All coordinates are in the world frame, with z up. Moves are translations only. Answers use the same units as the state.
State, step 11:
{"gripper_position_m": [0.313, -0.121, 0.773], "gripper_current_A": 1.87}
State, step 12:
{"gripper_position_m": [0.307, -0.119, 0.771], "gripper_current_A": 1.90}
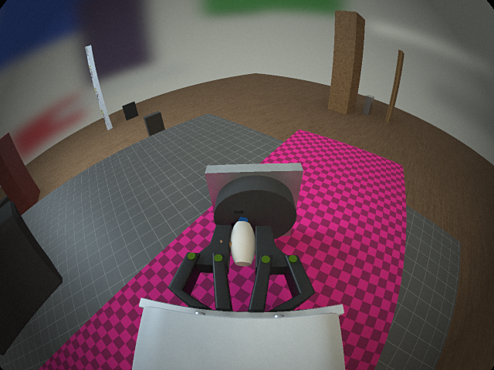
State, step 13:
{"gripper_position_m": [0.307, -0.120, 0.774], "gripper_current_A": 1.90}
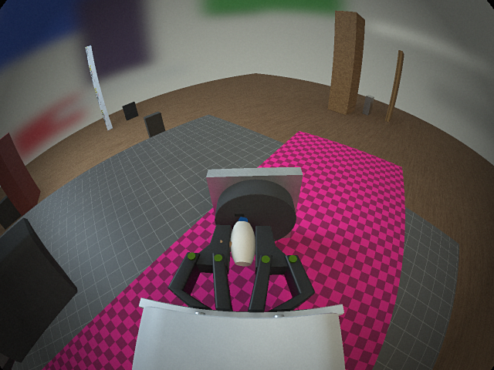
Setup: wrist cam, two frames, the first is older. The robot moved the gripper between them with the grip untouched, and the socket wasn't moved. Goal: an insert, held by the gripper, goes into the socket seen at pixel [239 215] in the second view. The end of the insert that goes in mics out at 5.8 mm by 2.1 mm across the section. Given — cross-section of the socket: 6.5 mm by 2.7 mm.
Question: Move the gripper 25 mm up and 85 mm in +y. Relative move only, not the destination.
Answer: [0.000, 0.085, 0.025]
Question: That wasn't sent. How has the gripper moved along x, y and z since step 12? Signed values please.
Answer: [0.000, -0.001, 0.003]
